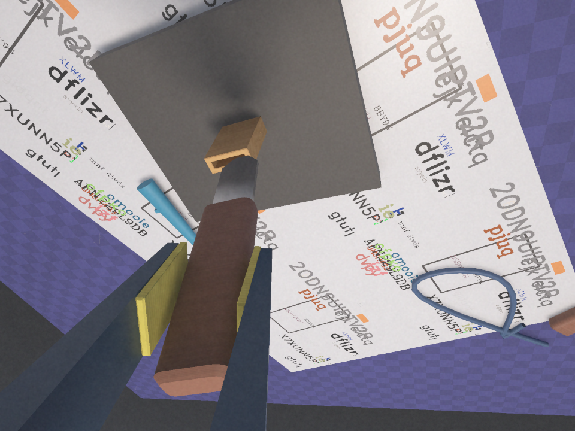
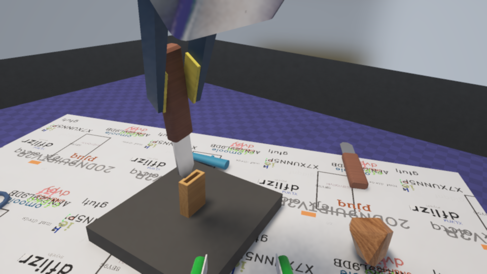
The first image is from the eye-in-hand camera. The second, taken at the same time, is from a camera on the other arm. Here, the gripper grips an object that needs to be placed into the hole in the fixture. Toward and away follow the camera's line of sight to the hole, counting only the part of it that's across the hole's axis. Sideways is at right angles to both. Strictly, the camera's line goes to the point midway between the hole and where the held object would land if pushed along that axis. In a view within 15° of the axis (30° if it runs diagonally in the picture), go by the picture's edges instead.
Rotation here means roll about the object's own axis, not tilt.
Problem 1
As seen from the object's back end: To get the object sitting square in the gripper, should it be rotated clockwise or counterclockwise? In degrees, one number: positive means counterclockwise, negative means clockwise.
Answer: -17
